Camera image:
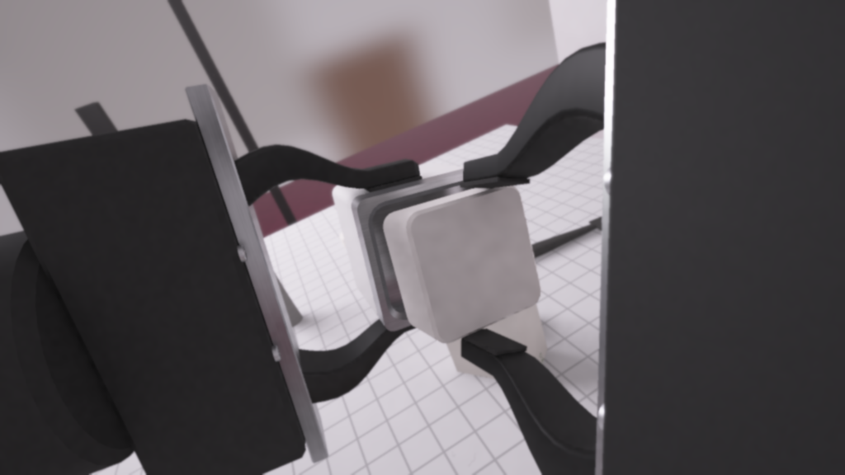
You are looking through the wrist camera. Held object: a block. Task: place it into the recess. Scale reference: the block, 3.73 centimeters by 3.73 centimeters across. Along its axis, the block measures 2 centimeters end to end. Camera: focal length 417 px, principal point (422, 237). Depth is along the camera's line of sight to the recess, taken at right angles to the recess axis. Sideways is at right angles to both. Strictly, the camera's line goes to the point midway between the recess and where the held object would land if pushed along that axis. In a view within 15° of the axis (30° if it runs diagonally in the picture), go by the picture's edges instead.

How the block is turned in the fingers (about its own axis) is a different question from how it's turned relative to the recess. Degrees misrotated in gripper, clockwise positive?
-16°
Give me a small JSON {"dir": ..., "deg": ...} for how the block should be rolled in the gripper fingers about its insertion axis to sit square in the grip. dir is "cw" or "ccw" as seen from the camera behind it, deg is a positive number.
{"dir": "cw", "deg": 16}
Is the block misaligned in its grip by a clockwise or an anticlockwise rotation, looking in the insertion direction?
Anticlockwise
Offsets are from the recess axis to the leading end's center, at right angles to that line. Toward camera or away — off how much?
0.7 mm toward the camera.
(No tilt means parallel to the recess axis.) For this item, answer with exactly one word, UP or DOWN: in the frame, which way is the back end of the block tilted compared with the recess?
UP
